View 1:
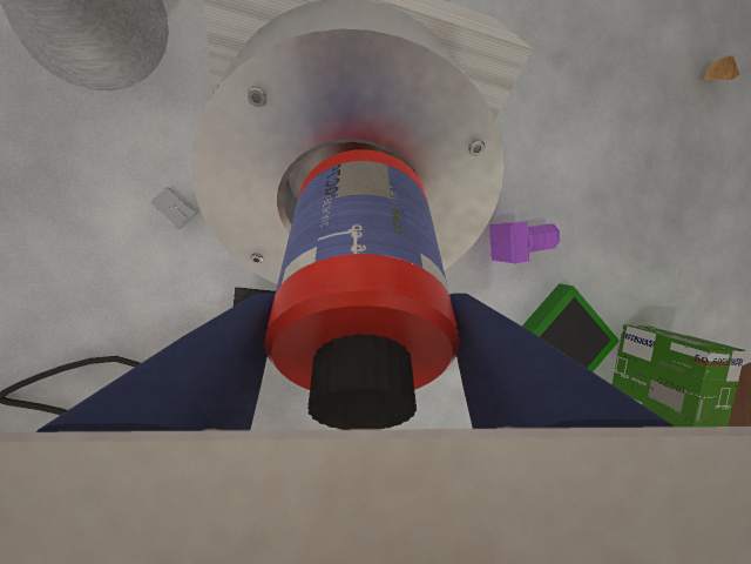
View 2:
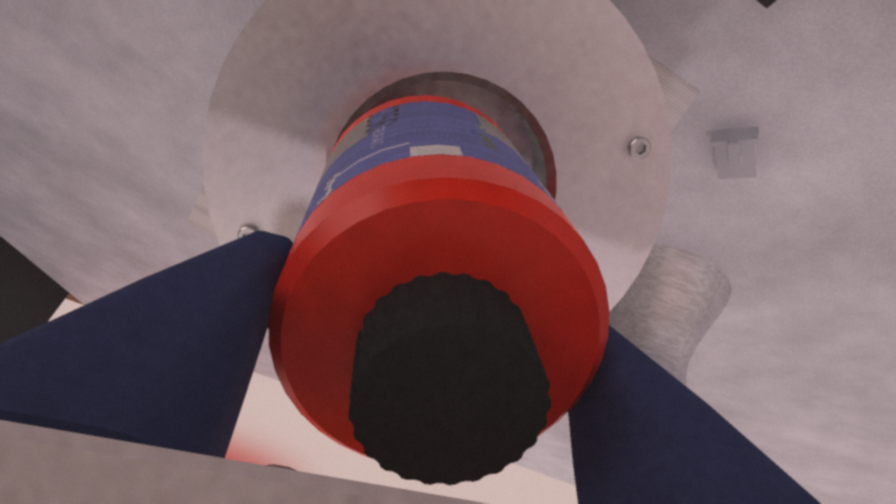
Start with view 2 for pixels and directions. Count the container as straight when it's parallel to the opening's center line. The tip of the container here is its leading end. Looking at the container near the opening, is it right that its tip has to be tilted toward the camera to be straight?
No

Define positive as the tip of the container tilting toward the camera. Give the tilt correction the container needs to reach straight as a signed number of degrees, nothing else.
-3

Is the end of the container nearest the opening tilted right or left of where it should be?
left

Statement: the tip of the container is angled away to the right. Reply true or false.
false

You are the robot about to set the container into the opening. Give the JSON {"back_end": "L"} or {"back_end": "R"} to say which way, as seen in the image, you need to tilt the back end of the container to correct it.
{"back_end": "L"}

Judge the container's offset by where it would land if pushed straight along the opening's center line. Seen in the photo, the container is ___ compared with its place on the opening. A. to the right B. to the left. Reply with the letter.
B
